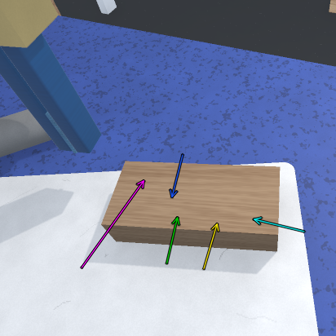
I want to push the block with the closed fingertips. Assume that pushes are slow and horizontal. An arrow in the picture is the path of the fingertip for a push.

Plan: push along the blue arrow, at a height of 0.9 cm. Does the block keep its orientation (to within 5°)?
No
